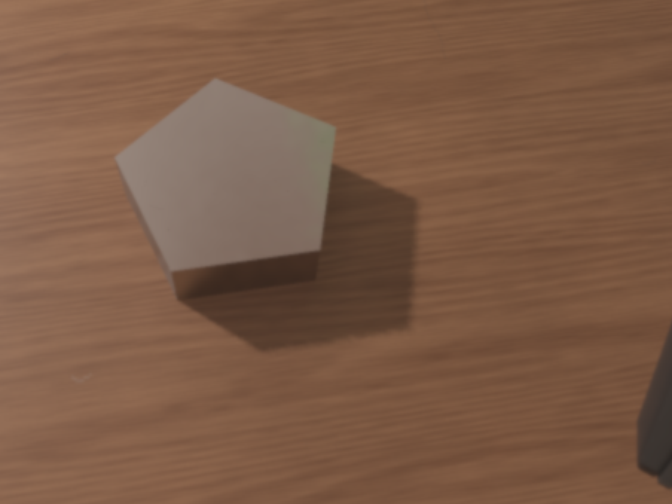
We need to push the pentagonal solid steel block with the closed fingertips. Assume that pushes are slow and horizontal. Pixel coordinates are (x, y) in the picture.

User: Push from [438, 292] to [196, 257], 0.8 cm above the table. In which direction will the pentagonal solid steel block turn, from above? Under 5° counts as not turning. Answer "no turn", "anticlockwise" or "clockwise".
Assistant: clockwise
